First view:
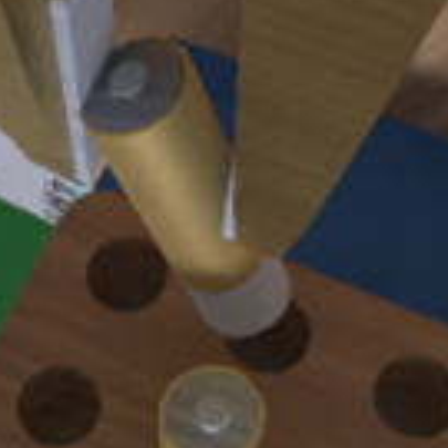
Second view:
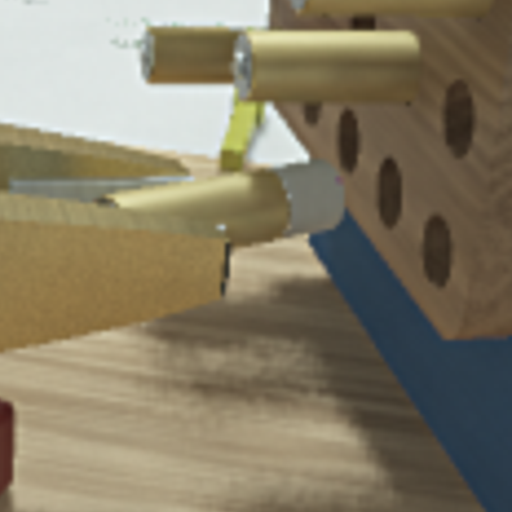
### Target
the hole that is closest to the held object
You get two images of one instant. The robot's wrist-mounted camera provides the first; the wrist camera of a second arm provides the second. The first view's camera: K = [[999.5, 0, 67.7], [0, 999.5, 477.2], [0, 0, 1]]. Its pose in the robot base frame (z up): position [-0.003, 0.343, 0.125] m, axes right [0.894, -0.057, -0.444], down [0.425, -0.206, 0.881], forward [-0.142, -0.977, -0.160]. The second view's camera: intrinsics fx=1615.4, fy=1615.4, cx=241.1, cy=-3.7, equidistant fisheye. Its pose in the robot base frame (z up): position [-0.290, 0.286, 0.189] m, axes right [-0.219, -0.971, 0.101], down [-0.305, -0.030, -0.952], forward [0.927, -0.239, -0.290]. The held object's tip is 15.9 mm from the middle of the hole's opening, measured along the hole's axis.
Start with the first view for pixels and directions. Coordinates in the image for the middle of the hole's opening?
(268, 333)
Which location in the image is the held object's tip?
(245, 297)
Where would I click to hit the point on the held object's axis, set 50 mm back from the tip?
(131, 84)
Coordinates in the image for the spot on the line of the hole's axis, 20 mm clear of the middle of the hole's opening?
(281, 286)
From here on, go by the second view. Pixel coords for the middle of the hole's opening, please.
(389, 192)
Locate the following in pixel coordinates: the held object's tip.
(323, 194)
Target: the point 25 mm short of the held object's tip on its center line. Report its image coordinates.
(220, 213)
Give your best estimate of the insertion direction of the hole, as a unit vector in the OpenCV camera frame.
[0.96, 0.02, 0.27]
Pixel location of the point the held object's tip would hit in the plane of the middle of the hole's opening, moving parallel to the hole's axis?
(398, 192)
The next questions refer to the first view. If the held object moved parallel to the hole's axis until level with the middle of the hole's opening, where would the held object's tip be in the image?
(238, 333)
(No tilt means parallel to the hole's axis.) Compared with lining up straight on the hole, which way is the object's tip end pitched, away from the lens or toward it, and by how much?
Toward the lens, 3°
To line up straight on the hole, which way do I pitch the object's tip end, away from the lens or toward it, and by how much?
Away from the lens, 3°
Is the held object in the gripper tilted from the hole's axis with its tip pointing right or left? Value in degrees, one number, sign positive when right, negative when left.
21
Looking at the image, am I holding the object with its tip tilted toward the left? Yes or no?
No
